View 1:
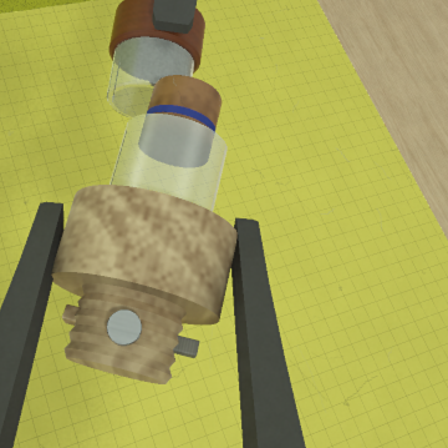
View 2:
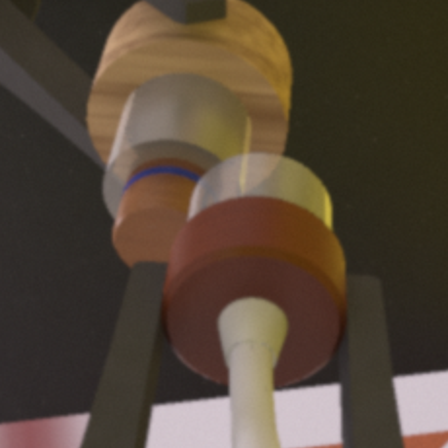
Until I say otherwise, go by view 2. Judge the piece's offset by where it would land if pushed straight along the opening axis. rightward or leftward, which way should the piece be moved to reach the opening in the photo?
rightward

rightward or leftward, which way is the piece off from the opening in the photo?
leftward

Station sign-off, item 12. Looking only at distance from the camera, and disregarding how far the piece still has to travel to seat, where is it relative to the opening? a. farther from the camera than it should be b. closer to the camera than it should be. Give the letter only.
a

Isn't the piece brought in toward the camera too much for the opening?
No

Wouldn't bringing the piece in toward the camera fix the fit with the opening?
Yes

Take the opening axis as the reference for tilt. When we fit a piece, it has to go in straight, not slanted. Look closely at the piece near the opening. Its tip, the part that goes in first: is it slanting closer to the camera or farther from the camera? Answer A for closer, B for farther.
B
